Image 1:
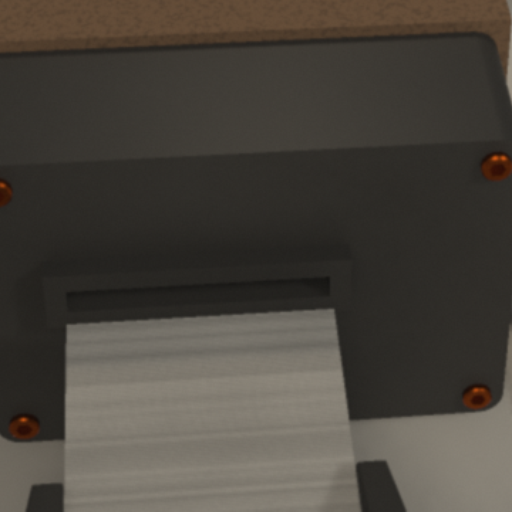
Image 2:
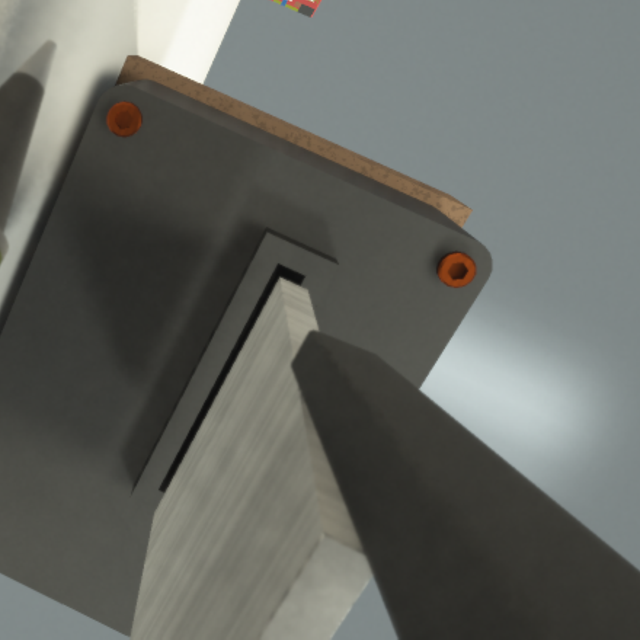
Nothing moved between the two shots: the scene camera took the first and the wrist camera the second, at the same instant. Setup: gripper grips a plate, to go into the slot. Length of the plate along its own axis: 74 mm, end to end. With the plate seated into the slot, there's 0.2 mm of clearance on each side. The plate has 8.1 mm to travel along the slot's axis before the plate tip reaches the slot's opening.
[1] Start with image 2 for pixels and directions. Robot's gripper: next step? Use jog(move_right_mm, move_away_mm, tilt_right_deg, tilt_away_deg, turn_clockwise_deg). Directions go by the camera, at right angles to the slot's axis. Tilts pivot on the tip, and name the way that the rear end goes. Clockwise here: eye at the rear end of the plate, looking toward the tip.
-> jog(0.1, 0.0, 0, 0, 0)
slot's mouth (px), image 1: (199, 294)
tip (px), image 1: (201, 325)
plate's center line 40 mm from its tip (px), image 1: (212, 496)
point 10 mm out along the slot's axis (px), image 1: (201, 332)
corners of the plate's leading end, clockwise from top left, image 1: (66, 324), (333, 308), (333, 326), (68, 342)
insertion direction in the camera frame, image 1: [-0.12, -0.63, 0.77]
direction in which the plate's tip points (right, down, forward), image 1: [-0.12, -0.63, 0.77]
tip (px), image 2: (226, 407)
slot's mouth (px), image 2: (227, 388)
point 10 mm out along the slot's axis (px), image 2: (226, 412)
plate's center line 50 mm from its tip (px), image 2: (218, 592)
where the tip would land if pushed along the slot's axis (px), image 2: (227, 388)
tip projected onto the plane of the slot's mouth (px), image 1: (199, 294)
